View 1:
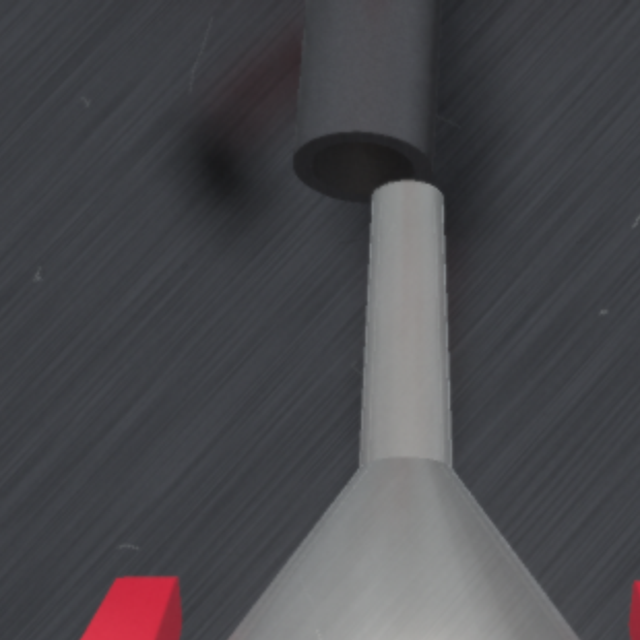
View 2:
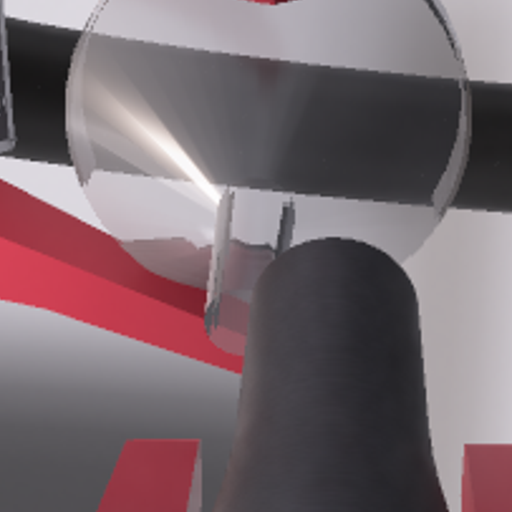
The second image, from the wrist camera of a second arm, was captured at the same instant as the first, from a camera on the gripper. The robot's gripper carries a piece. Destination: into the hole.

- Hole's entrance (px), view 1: (362, 169)
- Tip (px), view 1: (407, 198)
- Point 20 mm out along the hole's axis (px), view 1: (351, 331)
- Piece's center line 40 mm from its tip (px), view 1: (405, 568)
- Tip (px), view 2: (241, 322)
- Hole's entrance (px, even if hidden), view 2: (334, 314)
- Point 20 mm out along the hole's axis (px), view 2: (335, 227)
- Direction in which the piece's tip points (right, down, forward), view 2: [-0.02, 0.44, -0.90]
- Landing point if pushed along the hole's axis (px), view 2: (235, 363)
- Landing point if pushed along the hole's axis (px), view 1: (411, 126)
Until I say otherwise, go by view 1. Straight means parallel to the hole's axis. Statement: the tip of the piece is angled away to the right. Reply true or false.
false
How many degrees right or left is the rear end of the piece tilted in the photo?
3° right.
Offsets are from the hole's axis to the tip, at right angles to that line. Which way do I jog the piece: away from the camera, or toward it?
away
